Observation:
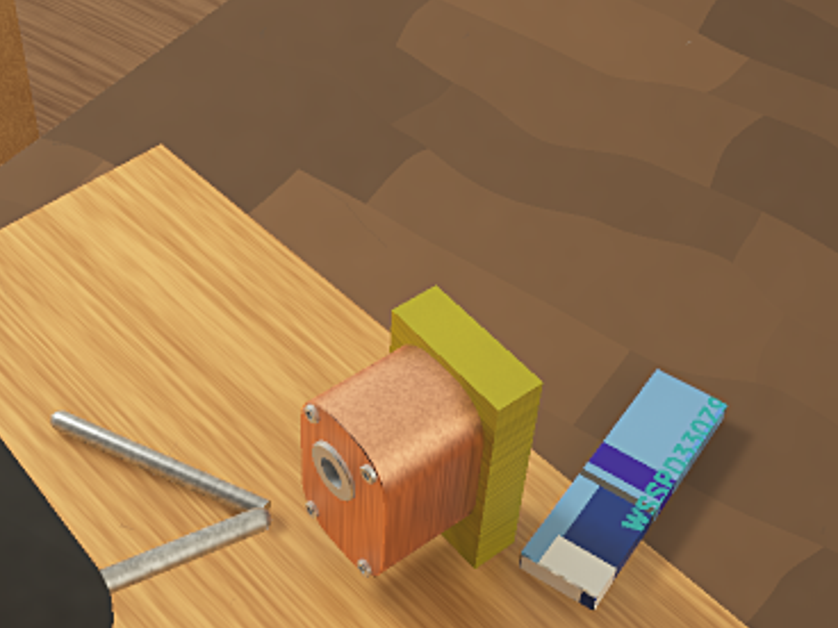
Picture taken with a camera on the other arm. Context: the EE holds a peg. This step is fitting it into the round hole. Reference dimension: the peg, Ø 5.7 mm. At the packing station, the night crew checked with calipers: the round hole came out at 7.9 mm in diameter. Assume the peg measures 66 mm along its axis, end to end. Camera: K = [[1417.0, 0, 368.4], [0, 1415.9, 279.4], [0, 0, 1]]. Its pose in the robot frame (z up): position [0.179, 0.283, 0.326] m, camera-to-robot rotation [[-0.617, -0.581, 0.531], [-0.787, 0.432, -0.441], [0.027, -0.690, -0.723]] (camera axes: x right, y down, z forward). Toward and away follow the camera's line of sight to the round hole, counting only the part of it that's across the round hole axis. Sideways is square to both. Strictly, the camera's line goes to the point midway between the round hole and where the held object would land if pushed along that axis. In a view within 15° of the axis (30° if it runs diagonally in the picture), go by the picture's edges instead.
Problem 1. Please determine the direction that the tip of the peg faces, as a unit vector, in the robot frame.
[-0.13, -0.99, -0.10]

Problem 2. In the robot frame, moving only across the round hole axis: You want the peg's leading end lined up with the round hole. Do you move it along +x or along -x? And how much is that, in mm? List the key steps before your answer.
Move down in the image ≈ -1.0 mm, along [-0.87, 0.00, -0.50]
Move farther from the camera ≈ -1.8 mm, along [0.50, 0.00, -0.87]
x: -1.0 × -0.87 + -1.8 × 0.5 = 0.0 mm
Final answer: 0.0 mm

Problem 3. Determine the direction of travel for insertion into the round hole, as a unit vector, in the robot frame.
[0.00, -1.00, 0.00]

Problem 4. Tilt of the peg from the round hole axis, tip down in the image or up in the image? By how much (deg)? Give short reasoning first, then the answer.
Tip at (269, 515)
30 mm back along its center line: (146, 565)
If it were straight, that would be at (155, 585)
The difference has a component of 22.3 px up in the image
At about 4.67 px/mm, that's 22.3 / 4.67 = 4.8 mm
Its tail end leans asin(4.8 / 30) = 9° that way, so its tip points down in the image
Final answer: down, 9°

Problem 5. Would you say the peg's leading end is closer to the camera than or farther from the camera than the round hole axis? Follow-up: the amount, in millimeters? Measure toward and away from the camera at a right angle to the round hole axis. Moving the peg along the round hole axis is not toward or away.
farther, 1.8 mm

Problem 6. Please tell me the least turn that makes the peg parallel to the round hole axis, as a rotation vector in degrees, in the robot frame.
[-6, 0, 7]

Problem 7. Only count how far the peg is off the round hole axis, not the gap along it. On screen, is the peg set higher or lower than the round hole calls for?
lower
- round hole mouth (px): (330, 472)
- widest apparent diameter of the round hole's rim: 34 px
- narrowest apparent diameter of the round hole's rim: 12 px
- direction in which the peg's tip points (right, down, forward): [0.85, -0.28, 0.44]
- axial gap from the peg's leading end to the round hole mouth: 17.1 mm
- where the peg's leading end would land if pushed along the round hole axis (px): (330, 477)
